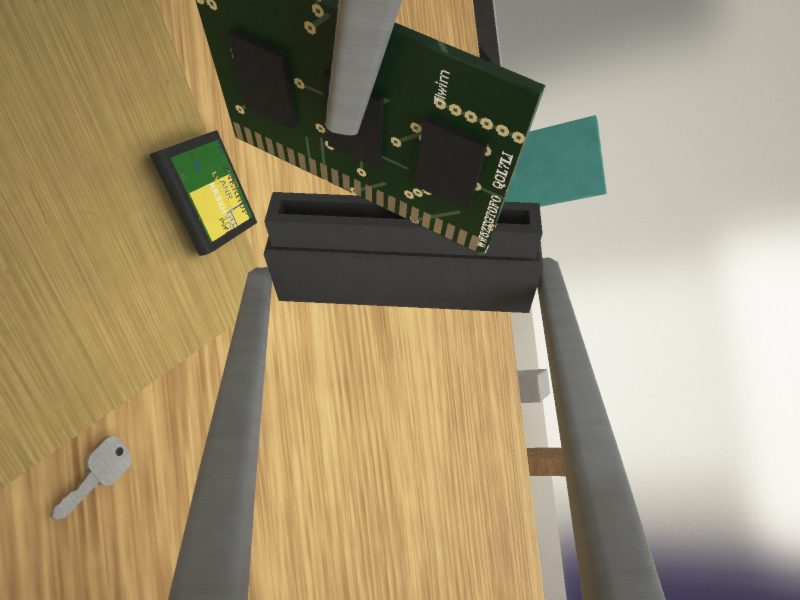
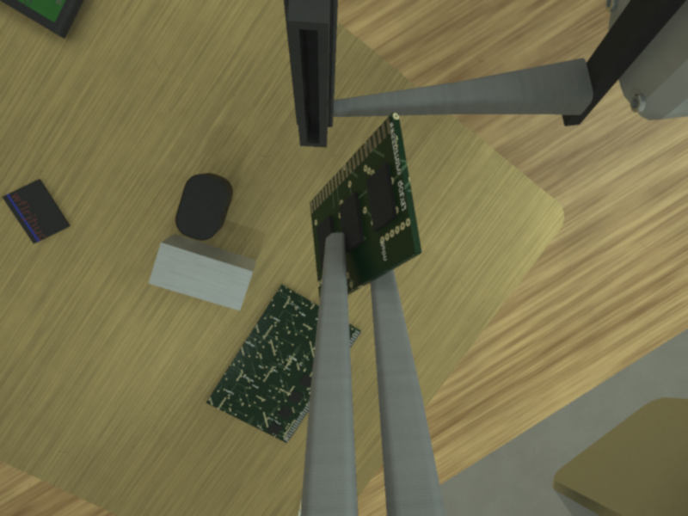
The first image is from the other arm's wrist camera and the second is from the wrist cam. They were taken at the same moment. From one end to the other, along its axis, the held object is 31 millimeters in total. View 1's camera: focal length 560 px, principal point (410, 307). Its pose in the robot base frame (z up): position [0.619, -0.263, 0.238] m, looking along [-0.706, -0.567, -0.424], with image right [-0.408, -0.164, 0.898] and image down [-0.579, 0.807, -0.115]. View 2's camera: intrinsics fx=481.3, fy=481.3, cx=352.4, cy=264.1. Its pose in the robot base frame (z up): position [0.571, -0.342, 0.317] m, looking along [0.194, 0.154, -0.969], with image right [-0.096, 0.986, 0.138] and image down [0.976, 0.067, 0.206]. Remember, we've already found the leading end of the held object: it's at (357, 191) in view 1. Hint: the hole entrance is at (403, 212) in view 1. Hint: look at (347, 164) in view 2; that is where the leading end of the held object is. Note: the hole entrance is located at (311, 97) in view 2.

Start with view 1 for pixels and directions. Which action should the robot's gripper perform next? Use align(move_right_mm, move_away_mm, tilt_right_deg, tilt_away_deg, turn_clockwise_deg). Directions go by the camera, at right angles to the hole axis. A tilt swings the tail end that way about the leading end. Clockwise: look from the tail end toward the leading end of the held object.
align(7.8, 8.6, -3, 9, -24)
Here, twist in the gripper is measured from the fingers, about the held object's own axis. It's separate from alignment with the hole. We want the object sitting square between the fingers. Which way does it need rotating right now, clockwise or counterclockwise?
It needs rotating counterclockwise, by 29.0°.
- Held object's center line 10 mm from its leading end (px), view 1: (356, 147)
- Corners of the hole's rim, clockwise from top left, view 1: (281, 199), (529, 210), (530, 224), (277, 213)
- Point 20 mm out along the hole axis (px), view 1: (402, 121)
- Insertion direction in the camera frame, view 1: [0.00, 0.57, 0.82]
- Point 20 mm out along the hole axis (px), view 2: (307, 175)
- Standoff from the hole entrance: 13.7 mm
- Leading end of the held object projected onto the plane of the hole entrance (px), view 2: (349, 114)
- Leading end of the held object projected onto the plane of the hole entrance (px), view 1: (363, 248)
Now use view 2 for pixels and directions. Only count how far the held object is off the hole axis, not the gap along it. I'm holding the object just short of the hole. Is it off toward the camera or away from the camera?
It's off away from the camera.
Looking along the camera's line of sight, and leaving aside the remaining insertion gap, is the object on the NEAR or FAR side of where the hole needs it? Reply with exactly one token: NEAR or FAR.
FAR
